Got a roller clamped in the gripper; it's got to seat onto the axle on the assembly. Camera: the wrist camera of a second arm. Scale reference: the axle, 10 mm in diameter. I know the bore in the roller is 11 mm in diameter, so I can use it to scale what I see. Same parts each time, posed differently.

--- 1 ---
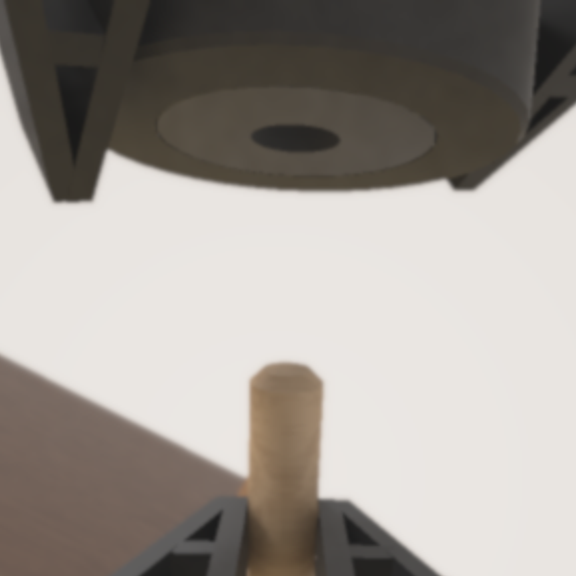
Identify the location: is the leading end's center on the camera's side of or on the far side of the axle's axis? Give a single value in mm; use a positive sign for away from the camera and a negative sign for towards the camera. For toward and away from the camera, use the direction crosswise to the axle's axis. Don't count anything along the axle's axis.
5.0
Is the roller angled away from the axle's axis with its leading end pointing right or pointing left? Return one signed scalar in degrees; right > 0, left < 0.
-1
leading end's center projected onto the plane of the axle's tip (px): (288, 358)
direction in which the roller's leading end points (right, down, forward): [-0.05, 0.99, 0.13]

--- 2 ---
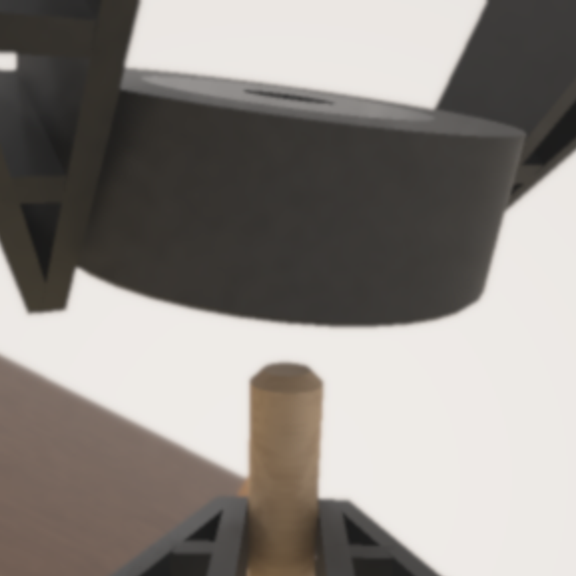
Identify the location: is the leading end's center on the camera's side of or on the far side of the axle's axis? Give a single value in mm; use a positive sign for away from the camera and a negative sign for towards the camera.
3.9
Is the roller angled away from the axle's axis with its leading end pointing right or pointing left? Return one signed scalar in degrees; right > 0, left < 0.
-6
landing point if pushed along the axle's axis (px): (268, 360)
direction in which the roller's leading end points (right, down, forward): [-0.12, 0.86, 0.49]

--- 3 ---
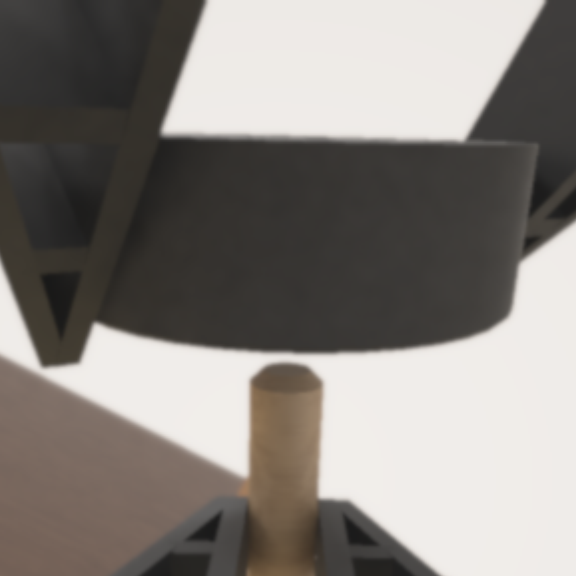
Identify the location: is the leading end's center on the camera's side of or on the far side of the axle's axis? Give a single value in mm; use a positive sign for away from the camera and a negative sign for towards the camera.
0.0
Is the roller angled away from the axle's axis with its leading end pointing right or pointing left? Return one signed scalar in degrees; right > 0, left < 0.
0
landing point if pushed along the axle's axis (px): (287, 368)
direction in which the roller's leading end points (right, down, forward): [-0.02, 0.91, 0.42]

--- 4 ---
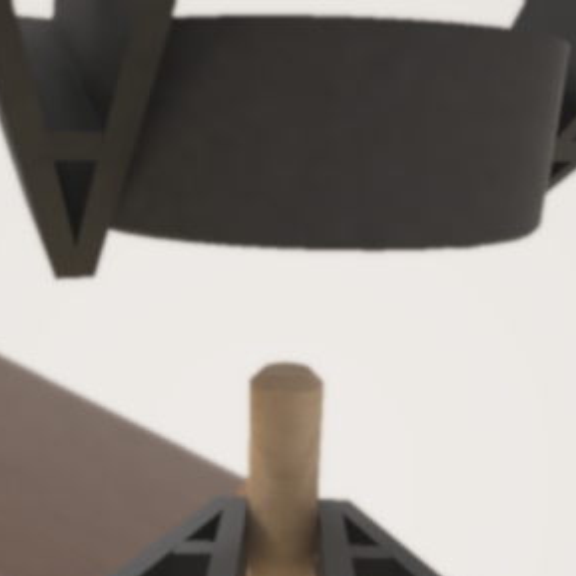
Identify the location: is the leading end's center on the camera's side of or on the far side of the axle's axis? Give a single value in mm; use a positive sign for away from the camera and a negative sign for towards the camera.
1.7
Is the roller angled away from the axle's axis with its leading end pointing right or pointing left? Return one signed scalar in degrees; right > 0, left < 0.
0
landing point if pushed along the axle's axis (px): (303, 365)
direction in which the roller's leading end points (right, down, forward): [-0.02, 0.91, 0.42]

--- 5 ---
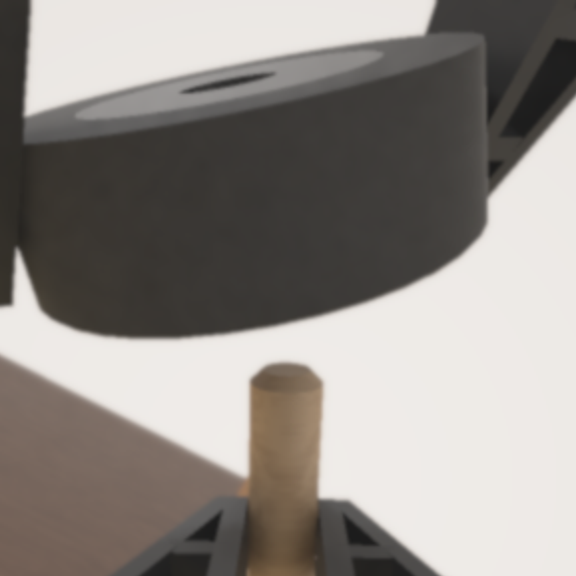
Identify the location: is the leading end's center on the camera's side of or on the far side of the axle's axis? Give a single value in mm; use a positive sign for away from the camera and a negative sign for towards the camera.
-0.5
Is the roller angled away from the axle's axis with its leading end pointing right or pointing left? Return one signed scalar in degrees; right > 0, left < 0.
11
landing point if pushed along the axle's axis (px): (257, 369)
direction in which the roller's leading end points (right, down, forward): [0.17, 0.83, 0.53]

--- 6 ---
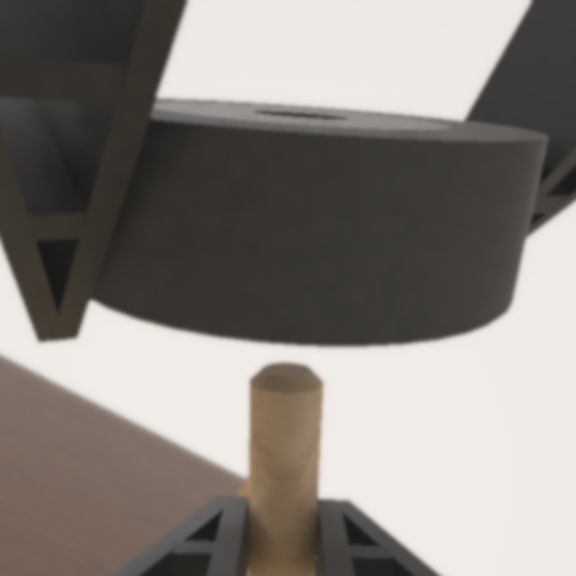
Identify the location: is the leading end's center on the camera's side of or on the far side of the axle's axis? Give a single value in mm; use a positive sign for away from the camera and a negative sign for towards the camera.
0.2
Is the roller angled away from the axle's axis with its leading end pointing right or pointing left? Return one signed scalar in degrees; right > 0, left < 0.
-2
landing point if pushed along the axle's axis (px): (286, 368)
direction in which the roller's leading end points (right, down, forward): [-0.06, 0.88, 0.47]

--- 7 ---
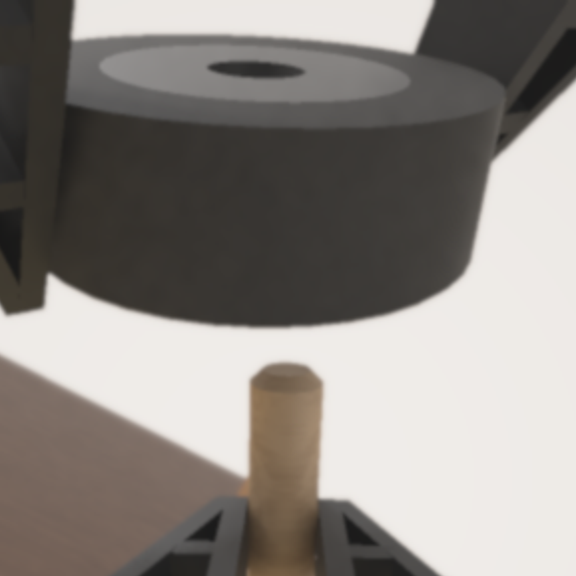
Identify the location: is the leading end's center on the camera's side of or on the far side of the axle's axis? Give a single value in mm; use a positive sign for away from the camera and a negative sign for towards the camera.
2.7
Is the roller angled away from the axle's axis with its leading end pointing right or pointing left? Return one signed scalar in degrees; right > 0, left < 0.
-1
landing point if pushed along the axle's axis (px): (250, 362)
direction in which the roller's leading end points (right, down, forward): [-0.05, 0.80, 0.60]
